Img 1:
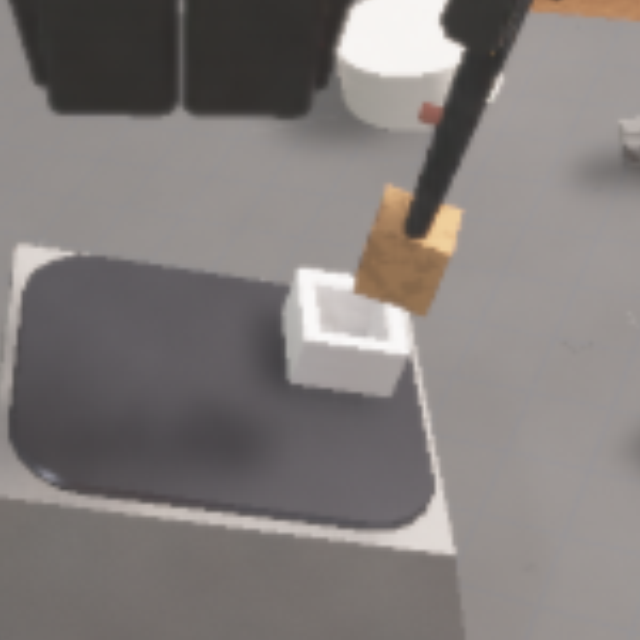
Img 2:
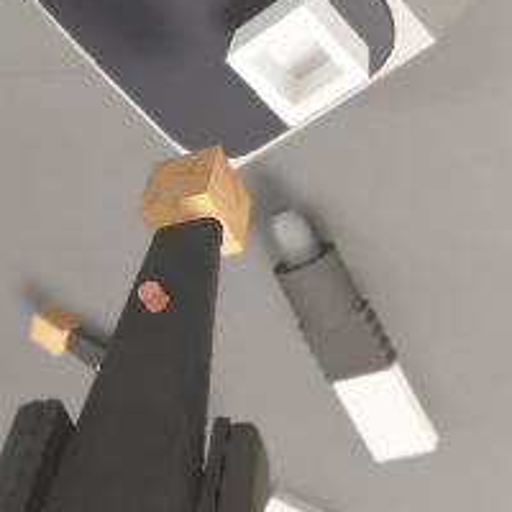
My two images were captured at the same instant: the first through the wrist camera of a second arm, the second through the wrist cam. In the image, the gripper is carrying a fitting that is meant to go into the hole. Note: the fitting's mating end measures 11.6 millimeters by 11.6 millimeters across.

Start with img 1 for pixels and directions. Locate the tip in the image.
[393, 283]
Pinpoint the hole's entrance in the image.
[352, 310]
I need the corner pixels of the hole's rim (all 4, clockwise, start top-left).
[314, 281], [382, 291], [390, 339], [320, 329]
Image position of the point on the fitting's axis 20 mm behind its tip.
[435, 176]
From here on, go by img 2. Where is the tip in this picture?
[203, 180]
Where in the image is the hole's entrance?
[296, 68]
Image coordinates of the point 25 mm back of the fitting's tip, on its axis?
[172, 293]
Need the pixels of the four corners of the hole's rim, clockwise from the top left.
[248, 62], [301, 26], [345, 74], [292, 108]
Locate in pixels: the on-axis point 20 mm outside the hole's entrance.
[284, 137]
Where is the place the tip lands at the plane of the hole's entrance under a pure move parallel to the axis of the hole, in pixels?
[224, 109]
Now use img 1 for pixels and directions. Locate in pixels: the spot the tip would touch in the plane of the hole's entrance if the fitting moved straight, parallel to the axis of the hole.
[355, 377]
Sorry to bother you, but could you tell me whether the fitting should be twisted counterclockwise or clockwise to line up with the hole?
Counterclockwise
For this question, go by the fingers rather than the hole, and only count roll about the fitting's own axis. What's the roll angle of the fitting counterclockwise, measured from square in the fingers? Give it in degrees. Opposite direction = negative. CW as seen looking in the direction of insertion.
17
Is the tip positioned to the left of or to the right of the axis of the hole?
Right
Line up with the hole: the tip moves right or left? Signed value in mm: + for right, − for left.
-4.5
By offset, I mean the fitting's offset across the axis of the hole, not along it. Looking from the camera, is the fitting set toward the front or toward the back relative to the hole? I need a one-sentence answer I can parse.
It is set toward the front.
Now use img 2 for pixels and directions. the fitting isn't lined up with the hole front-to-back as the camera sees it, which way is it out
back, away from the camera
